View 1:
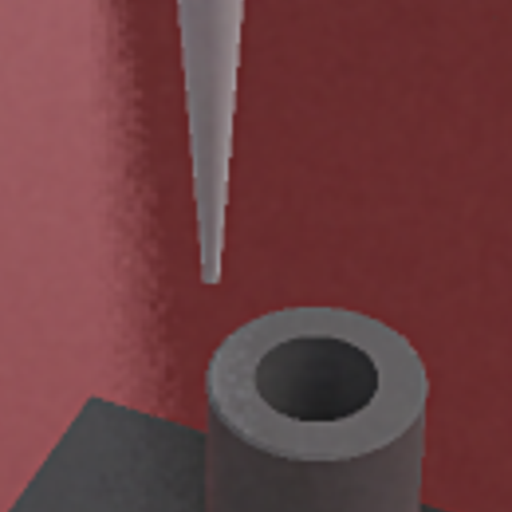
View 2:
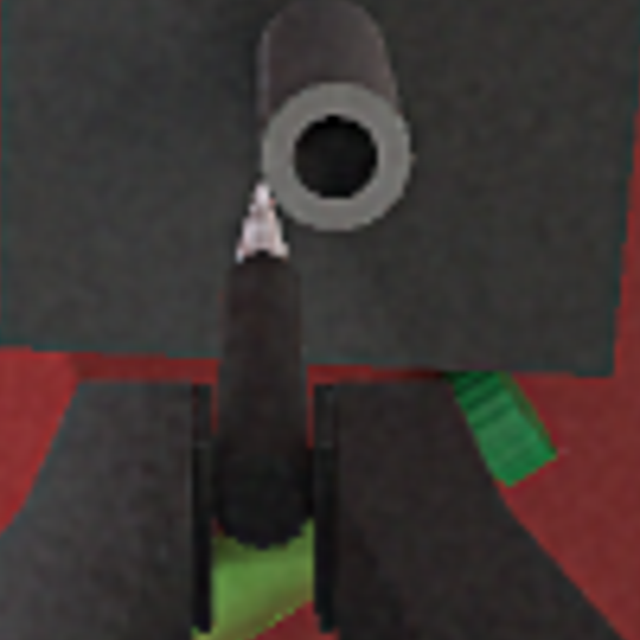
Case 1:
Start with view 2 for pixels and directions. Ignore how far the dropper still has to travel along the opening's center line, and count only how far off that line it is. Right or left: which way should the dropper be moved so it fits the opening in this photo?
right
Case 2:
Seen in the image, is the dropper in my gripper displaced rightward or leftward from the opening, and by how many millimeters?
Leftward, 9 mm
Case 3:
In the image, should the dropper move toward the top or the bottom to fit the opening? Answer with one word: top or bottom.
top
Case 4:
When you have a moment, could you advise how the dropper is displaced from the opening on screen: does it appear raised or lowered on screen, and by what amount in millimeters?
Lowered, 1 mm
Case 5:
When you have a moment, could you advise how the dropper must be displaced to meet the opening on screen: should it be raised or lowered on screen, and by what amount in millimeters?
Raised, 1 mm
